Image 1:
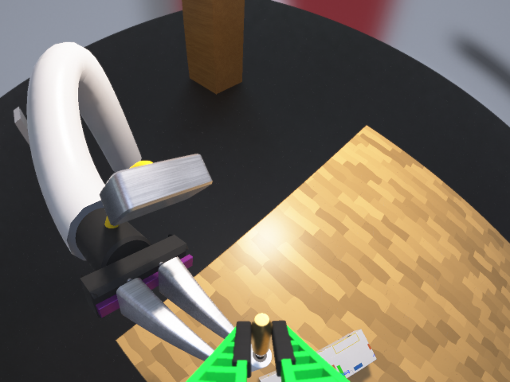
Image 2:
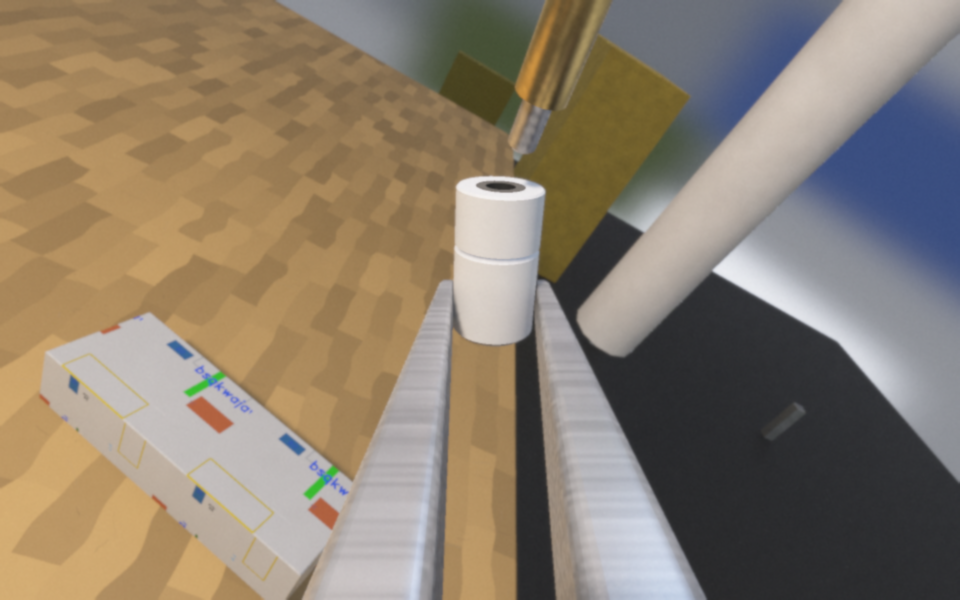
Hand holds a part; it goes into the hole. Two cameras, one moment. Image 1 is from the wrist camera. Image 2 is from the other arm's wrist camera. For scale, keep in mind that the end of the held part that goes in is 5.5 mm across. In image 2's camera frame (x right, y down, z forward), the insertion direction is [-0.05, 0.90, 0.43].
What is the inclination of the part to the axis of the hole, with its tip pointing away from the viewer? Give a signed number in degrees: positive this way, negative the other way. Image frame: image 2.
+21

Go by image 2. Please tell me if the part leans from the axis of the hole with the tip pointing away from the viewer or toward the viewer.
away

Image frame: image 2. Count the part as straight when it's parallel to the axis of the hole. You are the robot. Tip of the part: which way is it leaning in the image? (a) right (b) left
b

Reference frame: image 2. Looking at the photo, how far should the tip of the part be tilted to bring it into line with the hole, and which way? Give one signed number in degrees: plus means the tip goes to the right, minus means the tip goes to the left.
15°

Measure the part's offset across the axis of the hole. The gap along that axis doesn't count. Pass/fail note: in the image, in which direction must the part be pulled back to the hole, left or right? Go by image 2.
Left

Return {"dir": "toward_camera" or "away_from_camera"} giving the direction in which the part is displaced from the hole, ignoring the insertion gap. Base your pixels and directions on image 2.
{"dir": "toward_camera"}

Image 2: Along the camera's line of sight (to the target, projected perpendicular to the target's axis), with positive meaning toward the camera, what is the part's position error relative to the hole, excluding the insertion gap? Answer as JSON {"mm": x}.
{"mm": 2.0}

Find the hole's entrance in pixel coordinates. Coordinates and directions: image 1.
(259, 354)

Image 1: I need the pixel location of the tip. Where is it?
(260, 353)

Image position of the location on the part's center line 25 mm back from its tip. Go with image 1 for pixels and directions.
(261, 339)

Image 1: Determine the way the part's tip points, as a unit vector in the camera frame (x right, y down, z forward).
[0.00, 0.80, 0.60]

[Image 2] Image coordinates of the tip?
(520, 147)

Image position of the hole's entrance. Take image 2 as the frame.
(500, 186)

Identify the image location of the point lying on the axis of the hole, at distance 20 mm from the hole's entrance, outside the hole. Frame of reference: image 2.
(507, 78)

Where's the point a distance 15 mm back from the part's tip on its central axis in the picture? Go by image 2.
(549, 73)

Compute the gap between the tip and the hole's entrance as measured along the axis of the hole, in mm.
8.0

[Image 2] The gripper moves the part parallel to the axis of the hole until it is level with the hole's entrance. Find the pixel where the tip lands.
(516, 189)

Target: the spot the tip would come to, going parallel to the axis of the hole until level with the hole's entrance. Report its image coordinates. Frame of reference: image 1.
(254, 355)

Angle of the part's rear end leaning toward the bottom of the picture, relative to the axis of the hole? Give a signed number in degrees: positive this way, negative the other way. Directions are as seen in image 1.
-15
